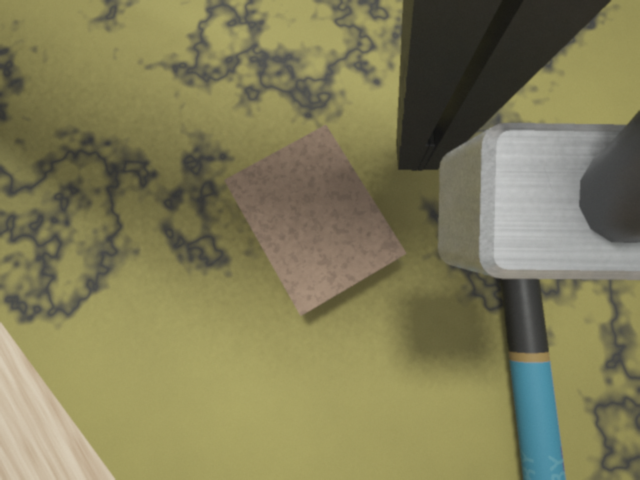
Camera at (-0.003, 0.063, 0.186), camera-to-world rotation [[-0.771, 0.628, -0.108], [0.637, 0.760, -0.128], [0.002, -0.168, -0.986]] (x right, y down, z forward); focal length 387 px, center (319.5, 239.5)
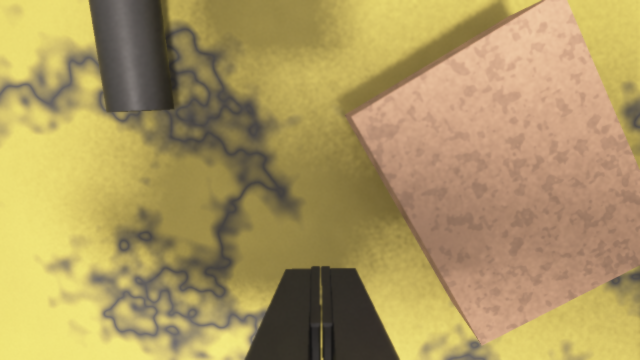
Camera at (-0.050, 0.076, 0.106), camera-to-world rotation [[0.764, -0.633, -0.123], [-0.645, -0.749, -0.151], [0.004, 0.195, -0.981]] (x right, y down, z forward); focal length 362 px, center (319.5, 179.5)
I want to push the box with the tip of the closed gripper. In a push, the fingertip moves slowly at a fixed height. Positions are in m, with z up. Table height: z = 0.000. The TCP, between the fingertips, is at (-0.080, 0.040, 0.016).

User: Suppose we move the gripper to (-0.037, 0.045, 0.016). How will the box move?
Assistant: It slides, and turns clockwise by about 25° (seen from above).
